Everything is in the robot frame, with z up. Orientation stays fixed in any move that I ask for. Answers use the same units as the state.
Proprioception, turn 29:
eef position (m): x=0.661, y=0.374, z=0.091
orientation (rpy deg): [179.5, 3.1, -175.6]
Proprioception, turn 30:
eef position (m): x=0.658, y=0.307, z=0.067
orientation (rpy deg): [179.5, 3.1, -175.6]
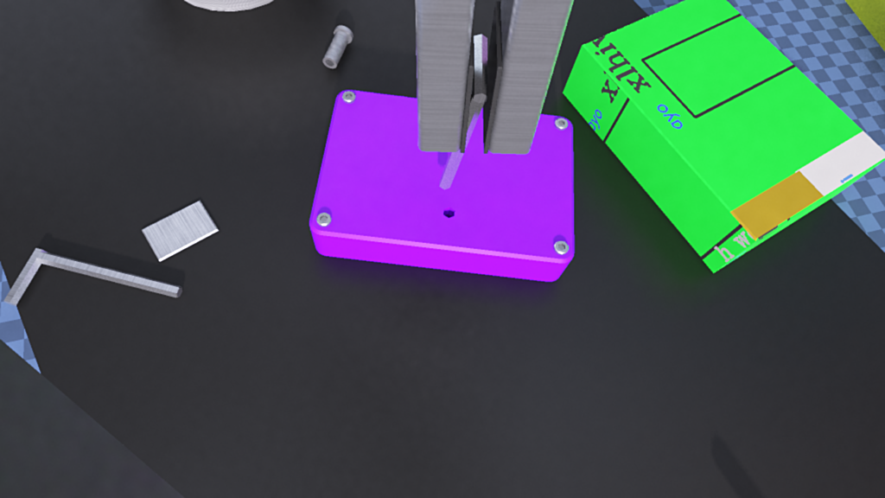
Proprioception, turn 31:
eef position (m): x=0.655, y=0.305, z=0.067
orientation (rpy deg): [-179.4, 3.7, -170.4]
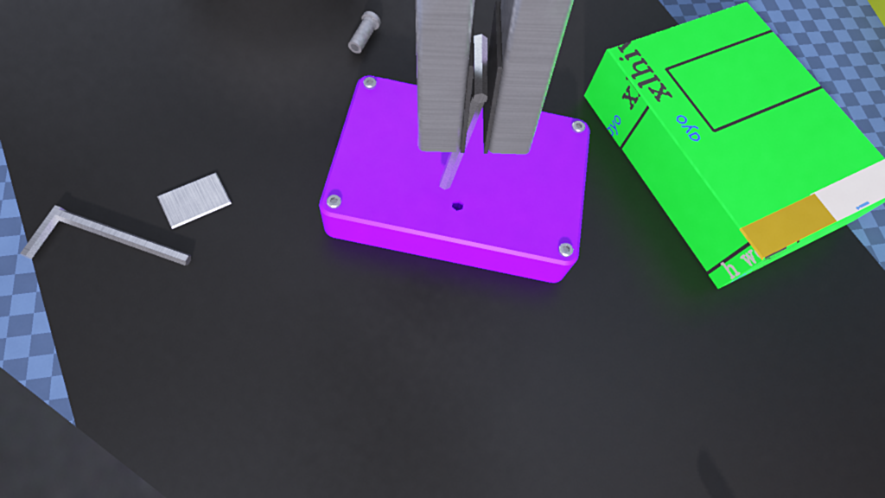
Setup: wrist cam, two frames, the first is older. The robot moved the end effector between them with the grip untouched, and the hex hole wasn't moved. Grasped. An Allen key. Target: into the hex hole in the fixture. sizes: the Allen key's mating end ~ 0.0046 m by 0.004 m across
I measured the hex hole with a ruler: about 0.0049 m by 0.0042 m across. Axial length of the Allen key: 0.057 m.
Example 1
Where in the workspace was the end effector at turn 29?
x=0.661, y=0.374, z=0.091
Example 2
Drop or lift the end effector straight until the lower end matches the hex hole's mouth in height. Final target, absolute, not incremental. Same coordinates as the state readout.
x=0.655, y=0.305, z=0.061
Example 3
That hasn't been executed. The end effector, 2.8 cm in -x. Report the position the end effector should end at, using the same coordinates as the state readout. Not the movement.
x=0.627, y=0.305, z=0.067
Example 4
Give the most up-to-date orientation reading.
[-179.4, 3.7, -170.4]
